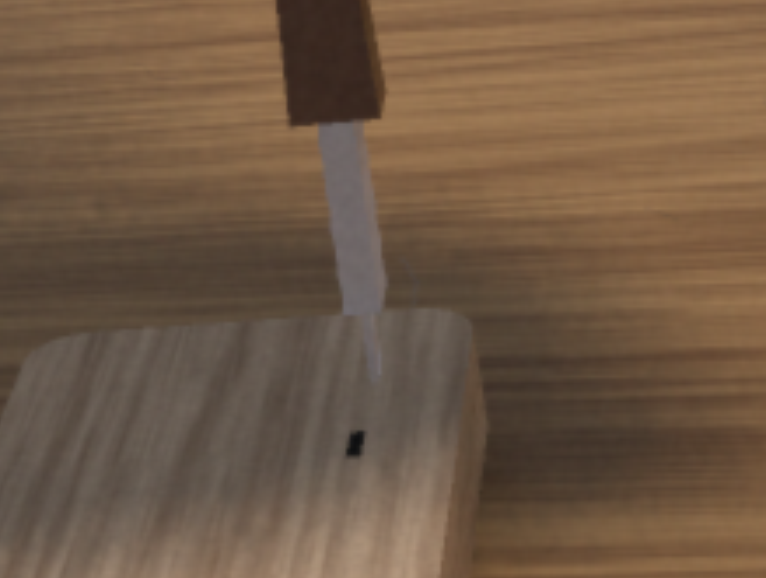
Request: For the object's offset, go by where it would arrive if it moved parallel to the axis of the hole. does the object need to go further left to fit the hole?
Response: yes
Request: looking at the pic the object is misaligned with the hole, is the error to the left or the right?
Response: to the right
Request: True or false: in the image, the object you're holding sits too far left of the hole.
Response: False
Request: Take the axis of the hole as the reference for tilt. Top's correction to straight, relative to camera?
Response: 4° toward the camera.
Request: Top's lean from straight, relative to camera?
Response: 4° away from the camera.
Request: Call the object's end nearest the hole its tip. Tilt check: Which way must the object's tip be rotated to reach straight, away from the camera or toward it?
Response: The tip must be rotated 4° away from the camera.
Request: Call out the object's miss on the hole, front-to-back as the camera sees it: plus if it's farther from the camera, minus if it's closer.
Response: +1 mm
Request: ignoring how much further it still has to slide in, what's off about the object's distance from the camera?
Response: it's too far
